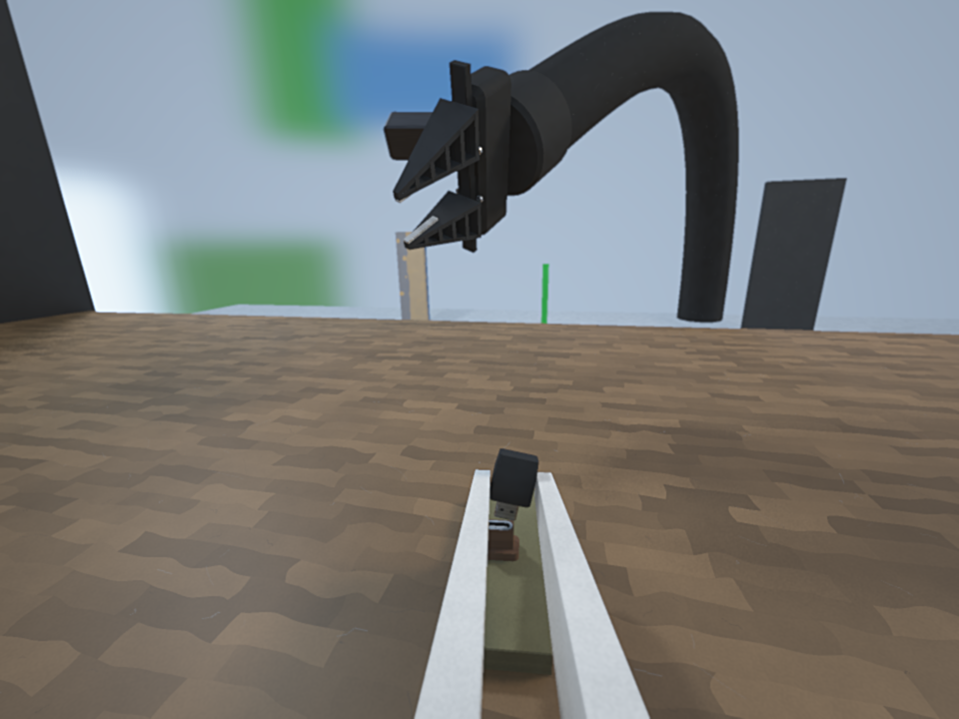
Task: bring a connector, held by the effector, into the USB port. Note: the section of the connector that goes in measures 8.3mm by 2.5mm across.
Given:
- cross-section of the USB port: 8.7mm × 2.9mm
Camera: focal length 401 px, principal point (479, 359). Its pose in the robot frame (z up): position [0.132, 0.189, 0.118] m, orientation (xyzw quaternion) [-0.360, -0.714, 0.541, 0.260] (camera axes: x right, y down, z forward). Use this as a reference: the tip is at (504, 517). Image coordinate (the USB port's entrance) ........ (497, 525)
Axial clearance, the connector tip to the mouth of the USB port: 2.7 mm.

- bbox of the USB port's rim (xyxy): [485, 521, 509, 528]
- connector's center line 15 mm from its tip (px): (513, 478)
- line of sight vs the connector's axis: 63°
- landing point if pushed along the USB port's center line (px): (504, 523)
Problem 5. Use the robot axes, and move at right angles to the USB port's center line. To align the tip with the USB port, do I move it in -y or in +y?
-y
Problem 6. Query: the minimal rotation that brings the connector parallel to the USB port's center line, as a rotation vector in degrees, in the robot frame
[5, 15, 0]
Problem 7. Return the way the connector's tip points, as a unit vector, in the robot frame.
[0.26, -0.08, -0.96]
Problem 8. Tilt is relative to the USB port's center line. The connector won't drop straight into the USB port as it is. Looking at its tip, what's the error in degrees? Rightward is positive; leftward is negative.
-12°
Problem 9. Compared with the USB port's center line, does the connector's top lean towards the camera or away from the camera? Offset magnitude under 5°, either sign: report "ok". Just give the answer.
away
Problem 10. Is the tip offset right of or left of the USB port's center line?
right
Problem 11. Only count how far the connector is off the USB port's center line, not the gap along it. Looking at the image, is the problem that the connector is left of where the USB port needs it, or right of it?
It's right of it.
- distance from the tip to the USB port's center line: 3 mm
